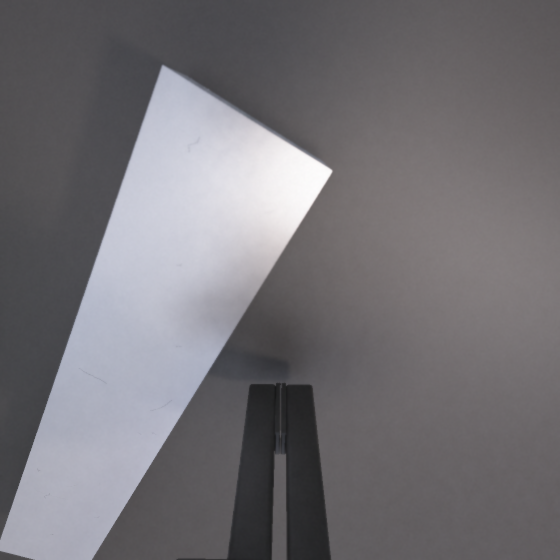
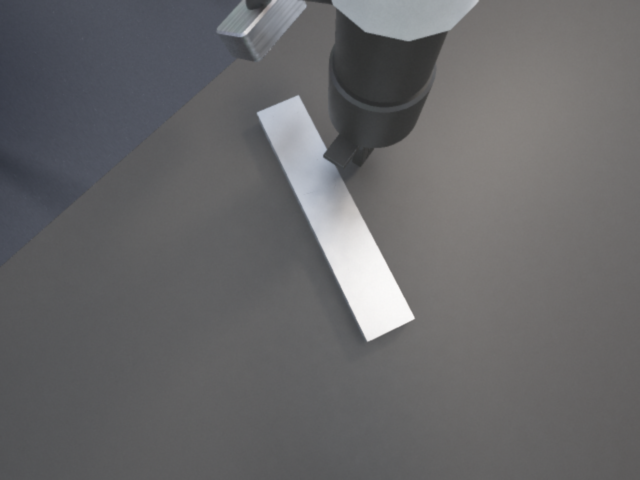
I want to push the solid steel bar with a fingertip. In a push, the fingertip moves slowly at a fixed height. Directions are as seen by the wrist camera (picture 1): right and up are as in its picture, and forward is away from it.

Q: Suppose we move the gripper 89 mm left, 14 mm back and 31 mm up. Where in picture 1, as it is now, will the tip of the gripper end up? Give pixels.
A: (15, 315)

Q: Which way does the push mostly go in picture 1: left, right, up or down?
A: left

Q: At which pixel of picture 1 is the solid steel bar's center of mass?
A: (118, 405)

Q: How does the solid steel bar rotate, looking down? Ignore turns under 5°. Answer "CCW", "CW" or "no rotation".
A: CCW

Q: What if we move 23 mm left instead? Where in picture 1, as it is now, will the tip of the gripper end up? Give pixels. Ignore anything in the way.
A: (219, 392)
